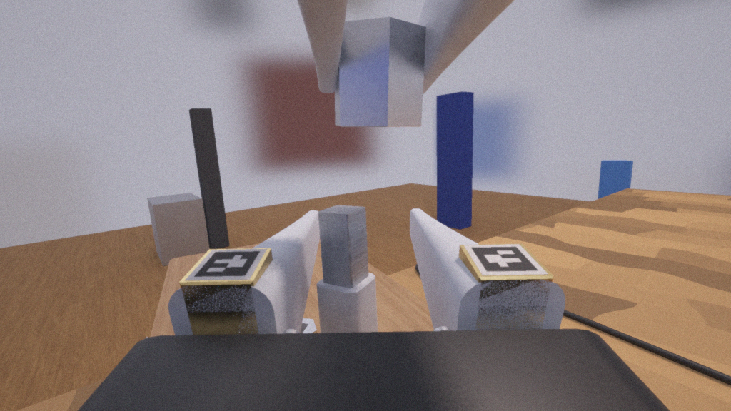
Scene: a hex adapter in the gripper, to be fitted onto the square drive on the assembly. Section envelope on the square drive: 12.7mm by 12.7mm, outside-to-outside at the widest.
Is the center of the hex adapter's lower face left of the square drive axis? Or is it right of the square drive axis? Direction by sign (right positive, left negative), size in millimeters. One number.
13

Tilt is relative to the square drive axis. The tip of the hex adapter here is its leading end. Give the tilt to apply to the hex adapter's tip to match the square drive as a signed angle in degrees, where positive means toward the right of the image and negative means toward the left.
+3°

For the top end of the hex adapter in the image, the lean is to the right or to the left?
right

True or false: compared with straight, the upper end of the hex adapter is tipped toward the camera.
True

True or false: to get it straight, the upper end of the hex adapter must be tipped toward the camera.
False

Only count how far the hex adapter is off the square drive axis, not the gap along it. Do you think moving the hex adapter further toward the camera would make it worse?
Yes

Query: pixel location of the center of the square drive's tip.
(342, 209)

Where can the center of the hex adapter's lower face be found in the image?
(376, 126)

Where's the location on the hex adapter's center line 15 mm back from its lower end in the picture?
(377, 76)

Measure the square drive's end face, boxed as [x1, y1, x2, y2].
[316, 205, 366, 214]

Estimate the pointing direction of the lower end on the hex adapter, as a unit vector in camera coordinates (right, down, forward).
[0.00, 0.97, 0.25]

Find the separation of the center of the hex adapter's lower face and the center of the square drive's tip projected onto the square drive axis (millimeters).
28 mm

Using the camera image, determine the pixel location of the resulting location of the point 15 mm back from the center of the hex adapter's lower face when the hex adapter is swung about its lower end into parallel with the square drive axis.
(374, 77)

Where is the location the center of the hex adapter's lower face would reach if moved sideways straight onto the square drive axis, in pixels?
(337, 128)

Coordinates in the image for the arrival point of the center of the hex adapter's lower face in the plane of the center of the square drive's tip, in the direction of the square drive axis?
(379, 210)
